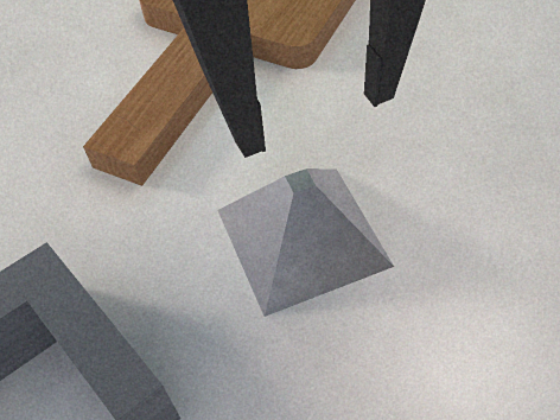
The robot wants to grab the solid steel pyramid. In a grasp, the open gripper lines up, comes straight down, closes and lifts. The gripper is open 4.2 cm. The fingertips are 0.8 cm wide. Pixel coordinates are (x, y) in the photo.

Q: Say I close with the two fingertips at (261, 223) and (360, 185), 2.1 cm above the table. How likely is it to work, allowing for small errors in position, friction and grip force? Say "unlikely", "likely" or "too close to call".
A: too close to call
